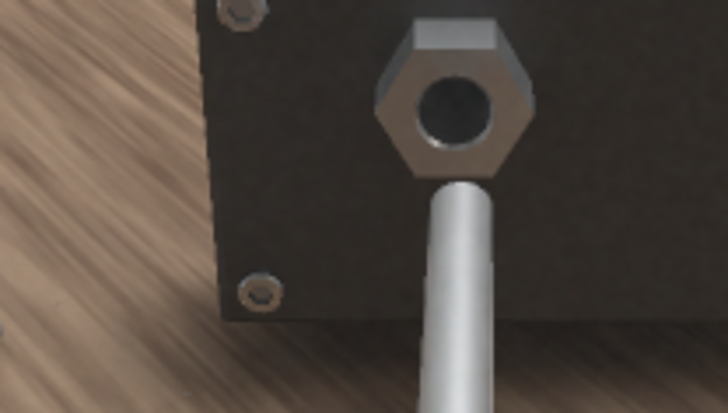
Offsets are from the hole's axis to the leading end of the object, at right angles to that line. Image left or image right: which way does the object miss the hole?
Image right
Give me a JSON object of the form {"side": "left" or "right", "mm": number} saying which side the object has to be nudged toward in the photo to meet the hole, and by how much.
{"side": "left", "mm": 0.8}
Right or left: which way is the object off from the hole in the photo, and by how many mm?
Right, 0.8 mm
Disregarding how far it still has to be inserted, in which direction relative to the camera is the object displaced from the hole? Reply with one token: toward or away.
away
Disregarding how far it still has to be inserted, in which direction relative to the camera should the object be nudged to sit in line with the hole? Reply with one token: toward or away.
toward
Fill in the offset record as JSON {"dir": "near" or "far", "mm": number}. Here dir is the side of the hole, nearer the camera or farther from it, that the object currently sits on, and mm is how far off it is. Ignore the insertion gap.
{"dir": "far", "mm": 1.1}
